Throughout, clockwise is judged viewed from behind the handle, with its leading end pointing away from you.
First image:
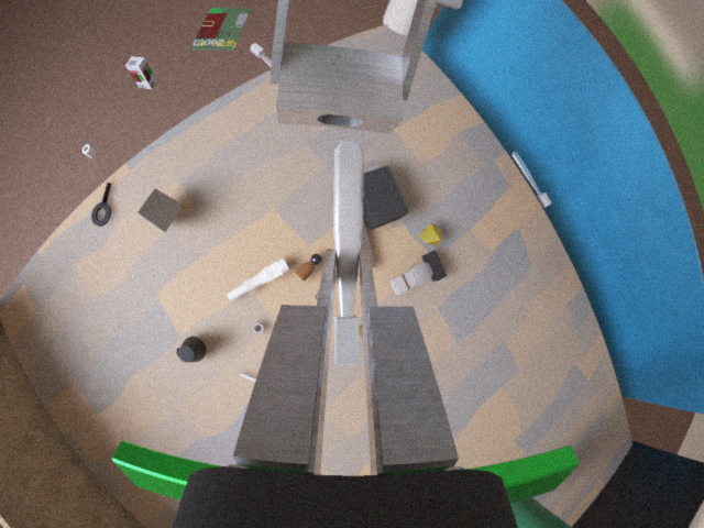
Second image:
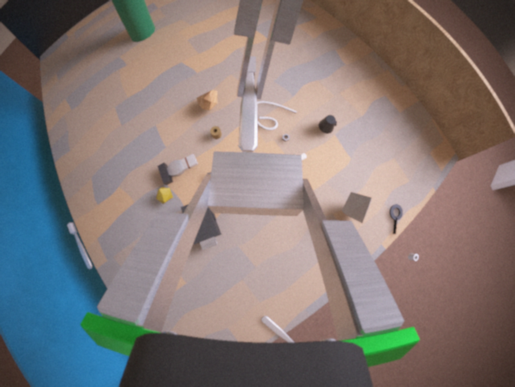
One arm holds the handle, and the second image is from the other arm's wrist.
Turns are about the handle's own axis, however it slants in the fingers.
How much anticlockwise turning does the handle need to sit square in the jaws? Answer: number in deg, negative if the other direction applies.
10

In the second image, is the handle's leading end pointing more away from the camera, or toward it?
toward

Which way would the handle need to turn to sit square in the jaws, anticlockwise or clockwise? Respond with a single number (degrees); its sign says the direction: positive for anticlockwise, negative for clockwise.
10
